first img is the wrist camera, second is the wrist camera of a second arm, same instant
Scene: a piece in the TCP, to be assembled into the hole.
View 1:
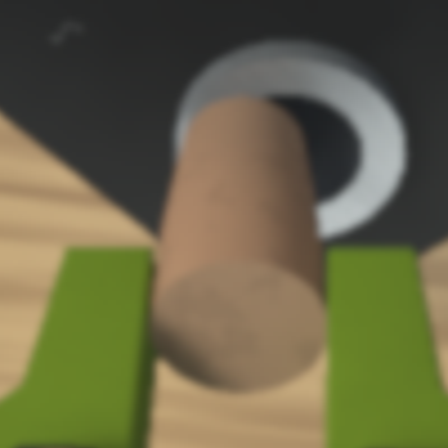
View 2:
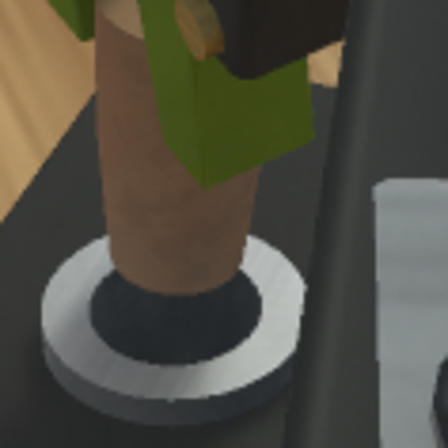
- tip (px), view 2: (176, 249)
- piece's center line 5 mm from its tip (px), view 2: (178, 202)
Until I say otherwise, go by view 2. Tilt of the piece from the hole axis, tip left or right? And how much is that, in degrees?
left, 3 degrees
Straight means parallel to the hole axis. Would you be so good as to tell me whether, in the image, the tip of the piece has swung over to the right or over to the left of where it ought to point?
It has swung 3° over to the left.
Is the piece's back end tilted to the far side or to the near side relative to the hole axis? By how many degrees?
near side, 1 degree
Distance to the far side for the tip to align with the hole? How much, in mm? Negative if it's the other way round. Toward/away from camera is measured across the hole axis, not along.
-5.0
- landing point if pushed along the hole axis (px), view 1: (244, 134)
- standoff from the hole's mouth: 2.0 mm
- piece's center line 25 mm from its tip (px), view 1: (239, 321)
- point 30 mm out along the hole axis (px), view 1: (280, 376)
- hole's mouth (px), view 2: (175, 307)
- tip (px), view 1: (243, 147)
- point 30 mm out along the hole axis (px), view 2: (166, 4)
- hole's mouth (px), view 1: (289, 154)
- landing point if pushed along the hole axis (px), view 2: (177, 268)
